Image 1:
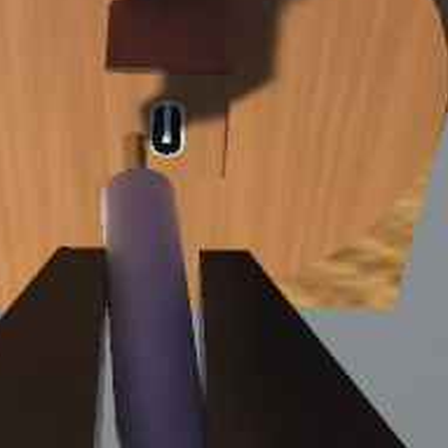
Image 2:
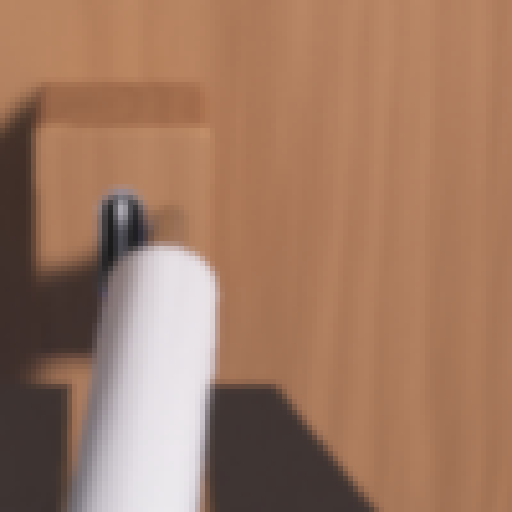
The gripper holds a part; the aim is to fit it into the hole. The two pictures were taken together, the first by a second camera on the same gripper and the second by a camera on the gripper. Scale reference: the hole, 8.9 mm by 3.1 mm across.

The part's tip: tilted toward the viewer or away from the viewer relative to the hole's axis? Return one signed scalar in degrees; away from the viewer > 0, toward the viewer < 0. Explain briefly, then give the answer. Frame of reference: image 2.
If it were straight, the part would be seen about 25° from end-on
It's seen about 35° from end-on
Its rear end leans 35 - 25 = 10° away from the viewer, so its tip points toward the viewer
Answer: -10
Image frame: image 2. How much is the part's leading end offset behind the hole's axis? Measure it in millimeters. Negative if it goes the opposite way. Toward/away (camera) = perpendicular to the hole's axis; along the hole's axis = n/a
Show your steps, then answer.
Image 2: tip at (169, 249), hole at (121, 246)
Image 1: tip at (133, 158), hole at (167, 129)
Let g be the gap along the axis, d the offset away from image 2's camera, and s the offset to the right in image 2
s ≈ 3.7 mm
In image 2 it looks 0.2 mm out along the axis: 0.41 g + 0.91 d - 0.03 s = 0.2
In image 1 it looks 3.3 mm out along the axis: 0.78 g - 0.63 d + 0.02 s = 3.3
Solving: g = 3.2 mm, d = -1.1 mm
Answer: -1.1
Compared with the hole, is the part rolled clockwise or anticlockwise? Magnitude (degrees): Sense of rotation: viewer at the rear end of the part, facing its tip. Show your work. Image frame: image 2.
Across its tip, its midline runs from (153, 248) to (186, 250)
Matched to the hole, that would run from (153, 248) to (186, 250)
So it's rolled about 0°
Answer: 0°
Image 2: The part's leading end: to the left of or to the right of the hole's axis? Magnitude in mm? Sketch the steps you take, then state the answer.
Tip at (169, 249), hole at (121, 246)
Gap along the axis ≈ 3.2 mm
Pushed straight in, it lands at (168, 232)
Its miss has a component of 47.6 px to the right
Scale that way ≈ 13.04 px/mm
Offset = 47.6 / 13.04 = 3.7 mm
Answer: 3.7 mm right
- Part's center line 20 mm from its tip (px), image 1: (147, 296)
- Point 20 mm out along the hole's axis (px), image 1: (164, 284)
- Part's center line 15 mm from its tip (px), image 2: (152, 373)
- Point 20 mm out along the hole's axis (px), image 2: (121, 370)
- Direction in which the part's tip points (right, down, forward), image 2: [0.14, -0.48, 0.86]
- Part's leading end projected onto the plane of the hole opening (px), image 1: (134, 135)
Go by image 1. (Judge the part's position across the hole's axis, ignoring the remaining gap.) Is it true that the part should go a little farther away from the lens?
No
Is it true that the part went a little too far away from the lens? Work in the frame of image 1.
Yes
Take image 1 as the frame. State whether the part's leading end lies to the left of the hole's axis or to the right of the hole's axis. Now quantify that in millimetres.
3.6 mm left
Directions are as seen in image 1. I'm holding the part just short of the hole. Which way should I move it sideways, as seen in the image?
Right.
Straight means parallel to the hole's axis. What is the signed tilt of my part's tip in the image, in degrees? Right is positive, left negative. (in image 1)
-5°
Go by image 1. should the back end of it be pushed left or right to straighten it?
left
